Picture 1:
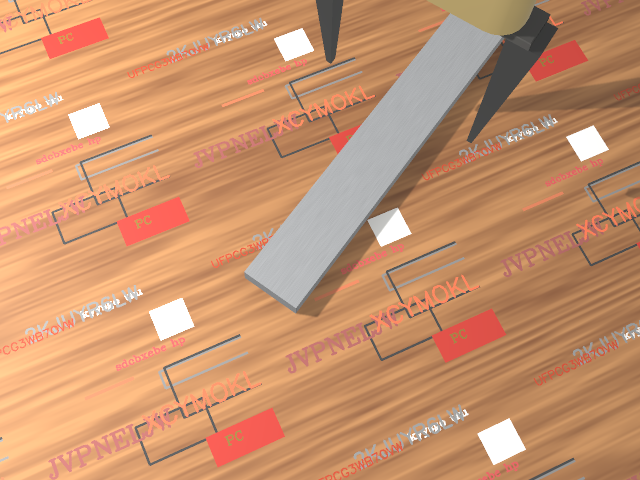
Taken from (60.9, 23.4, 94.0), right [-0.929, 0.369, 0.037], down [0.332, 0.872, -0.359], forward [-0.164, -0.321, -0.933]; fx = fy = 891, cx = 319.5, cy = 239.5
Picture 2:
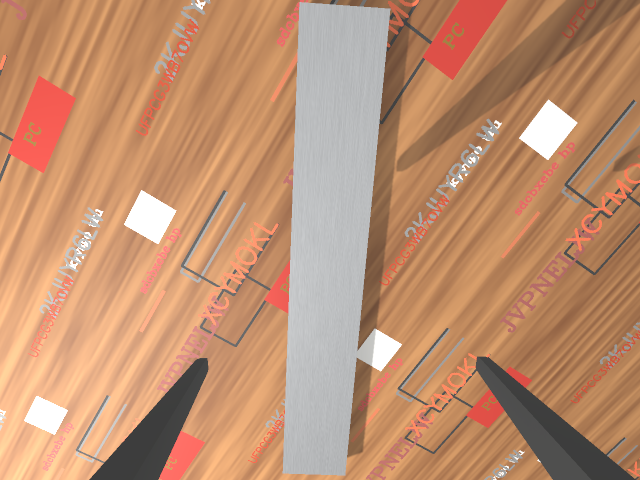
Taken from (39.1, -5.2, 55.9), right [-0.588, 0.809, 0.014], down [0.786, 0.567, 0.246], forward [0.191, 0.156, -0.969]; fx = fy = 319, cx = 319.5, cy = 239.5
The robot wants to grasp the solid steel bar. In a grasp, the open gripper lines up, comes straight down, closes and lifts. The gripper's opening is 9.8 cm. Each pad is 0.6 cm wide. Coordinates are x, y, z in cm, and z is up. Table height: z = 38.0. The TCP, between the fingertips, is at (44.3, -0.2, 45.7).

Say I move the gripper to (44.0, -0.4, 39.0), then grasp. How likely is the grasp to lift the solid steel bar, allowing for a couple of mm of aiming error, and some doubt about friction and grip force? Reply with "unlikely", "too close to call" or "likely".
too close to call

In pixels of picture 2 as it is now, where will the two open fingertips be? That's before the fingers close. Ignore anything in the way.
(246, 283) and (419, 282)
